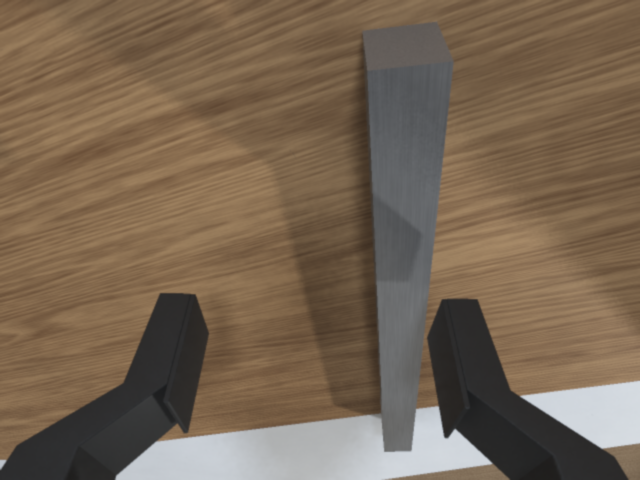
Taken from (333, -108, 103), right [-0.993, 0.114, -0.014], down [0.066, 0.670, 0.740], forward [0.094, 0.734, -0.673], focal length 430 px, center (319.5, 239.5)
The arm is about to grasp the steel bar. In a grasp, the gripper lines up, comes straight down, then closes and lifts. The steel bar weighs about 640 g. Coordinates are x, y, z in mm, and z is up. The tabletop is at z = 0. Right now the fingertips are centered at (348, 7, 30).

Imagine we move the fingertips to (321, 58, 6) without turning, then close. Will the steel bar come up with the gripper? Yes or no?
Yes

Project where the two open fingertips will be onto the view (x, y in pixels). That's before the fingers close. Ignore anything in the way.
(312, 327) and (479, 330)

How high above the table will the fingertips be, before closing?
6 mm

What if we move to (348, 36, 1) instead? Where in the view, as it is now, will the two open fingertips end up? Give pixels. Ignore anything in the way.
(239, 292) and (416, 296)

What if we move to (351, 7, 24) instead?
(197, 299) and (421, 303)
